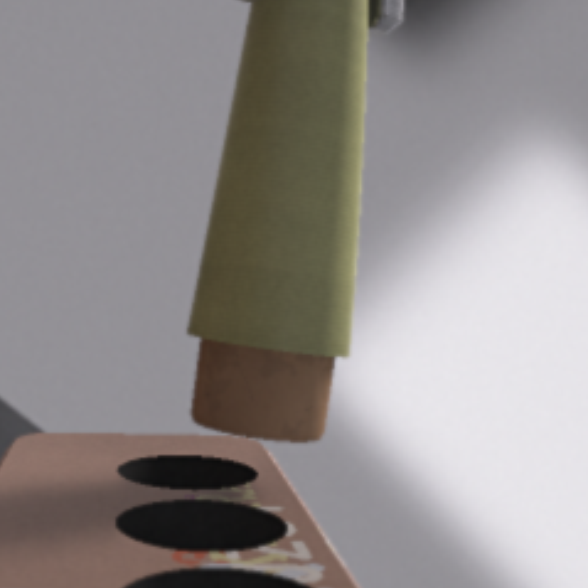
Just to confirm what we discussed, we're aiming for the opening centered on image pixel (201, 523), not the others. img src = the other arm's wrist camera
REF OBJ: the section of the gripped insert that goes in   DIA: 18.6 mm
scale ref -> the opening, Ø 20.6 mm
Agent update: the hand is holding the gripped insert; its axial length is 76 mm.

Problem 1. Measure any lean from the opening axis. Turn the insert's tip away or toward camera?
away

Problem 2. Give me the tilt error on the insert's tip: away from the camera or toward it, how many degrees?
Toward the camera, 3°

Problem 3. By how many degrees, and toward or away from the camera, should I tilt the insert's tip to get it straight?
3 degrees, away from the camera.

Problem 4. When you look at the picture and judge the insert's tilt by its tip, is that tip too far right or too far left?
The tip is too far left.

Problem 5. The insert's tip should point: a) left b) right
b

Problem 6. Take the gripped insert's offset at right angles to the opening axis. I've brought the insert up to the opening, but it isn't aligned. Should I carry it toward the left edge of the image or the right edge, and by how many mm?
The left edge, 6.4 mm

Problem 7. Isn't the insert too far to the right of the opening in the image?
Yes

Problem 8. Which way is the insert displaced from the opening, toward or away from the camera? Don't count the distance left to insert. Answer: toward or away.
away

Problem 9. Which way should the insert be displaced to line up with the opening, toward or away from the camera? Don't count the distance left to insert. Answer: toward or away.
toward

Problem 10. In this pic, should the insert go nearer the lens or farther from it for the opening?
Nearer
